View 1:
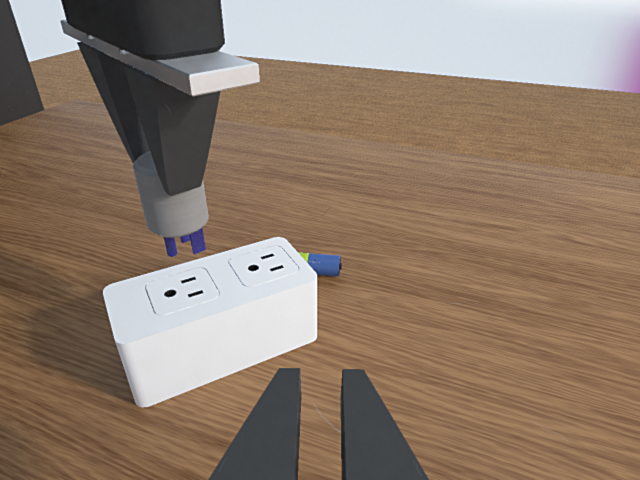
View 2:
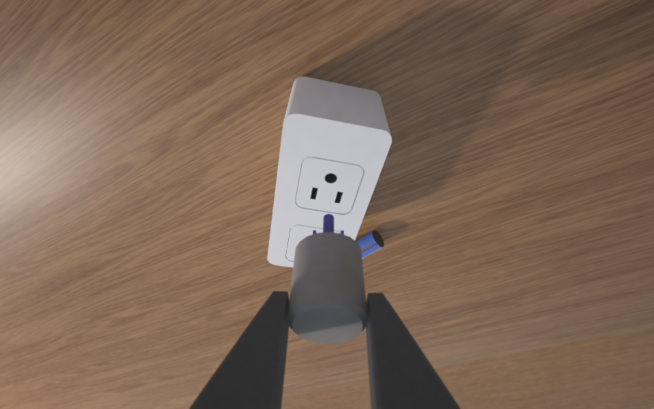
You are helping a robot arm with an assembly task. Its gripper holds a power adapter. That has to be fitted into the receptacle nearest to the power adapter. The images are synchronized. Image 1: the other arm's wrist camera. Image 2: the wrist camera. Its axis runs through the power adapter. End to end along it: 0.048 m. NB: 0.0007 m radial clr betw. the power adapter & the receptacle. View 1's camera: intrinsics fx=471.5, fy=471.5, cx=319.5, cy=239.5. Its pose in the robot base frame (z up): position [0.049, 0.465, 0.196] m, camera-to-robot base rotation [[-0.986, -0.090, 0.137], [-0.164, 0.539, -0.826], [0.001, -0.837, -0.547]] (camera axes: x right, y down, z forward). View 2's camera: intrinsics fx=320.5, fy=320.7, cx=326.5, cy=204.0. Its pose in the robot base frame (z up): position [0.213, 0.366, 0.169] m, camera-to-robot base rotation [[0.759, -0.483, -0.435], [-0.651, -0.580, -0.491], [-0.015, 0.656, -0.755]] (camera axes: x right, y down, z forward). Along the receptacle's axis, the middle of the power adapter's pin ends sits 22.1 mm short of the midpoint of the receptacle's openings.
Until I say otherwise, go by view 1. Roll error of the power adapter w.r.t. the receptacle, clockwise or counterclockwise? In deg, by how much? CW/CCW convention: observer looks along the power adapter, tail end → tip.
Counterclockwise, 11°
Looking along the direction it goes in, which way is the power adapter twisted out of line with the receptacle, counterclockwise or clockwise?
It's twisted 11° counterclockwise out of line.
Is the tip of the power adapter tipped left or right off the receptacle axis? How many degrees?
0°
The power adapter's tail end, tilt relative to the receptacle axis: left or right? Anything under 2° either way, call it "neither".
neither
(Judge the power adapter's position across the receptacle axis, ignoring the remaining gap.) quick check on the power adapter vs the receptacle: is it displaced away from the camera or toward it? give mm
away from the camera, 2 mm
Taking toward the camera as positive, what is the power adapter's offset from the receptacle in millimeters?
-2 mm
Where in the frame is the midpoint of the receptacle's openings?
[182, 289]
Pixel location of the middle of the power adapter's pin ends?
[183, 250]
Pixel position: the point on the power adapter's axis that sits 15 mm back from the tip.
[178, 223]
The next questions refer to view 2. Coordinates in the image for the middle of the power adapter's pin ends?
[328, 226]
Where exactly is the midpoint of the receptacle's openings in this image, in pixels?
[328, 187]
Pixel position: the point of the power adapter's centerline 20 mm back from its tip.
[328, 261]
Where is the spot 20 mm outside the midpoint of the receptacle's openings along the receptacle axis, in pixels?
[327, 215]
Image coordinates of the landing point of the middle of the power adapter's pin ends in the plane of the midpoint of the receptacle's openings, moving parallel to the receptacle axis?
[329, 195]
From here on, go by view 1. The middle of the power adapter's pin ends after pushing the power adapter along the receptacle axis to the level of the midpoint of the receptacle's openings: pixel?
[190, 285]
